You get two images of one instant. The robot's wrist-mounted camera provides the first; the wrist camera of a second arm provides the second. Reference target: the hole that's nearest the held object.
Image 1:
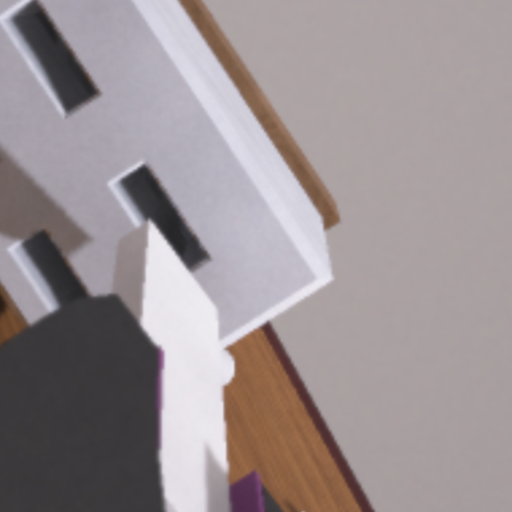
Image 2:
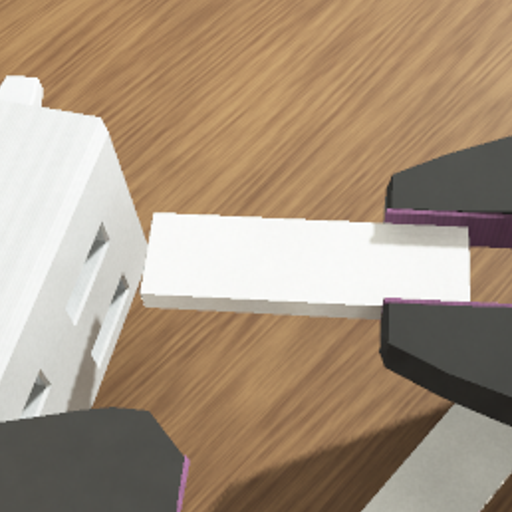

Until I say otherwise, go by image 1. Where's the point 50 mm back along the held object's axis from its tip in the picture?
(162, 468)
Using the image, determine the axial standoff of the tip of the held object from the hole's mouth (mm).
9.7 mm
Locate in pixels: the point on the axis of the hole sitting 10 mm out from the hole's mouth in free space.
(152, 235)
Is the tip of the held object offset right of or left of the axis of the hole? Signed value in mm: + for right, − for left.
2.3
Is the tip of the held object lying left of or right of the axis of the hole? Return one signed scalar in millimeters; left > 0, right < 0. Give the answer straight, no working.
-2.3
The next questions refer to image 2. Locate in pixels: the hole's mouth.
(88, 273)
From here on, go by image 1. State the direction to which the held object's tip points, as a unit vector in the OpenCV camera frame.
[-0.03, -0.22, 0.97]
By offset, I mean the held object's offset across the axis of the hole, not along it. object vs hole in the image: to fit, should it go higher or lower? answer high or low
high
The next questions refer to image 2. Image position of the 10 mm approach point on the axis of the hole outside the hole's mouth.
(138, 283)
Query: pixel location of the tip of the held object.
(148, 259)
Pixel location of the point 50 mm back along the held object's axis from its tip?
(411, 272)
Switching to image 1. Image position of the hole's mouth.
(159, 221)
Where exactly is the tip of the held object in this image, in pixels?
(168, 274)
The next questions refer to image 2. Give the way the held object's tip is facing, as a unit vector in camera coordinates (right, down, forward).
[-1.00, -0.05, 0.07]
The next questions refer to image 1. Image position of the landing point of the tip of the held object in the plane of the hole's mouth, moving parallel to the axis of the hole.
(174, 258)
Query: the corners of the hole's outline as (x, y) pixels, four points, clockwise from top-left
(112, 184), (144, 163), (207, 258), (175, 278)
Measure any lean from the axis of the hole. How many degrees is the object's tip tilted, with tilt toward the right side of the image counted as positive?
-5°
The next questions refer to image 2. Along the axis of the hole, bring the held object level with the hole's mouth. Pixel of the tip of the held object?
(101, 250)
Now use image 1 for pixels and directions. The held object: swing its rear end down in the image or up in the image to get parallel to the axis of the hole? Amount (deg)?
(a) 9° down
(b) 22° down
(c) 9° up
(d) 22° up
c
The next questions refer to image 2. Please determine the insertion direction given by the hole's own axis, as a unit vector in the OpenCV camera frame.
[-0.97, -0.20, 0.16]
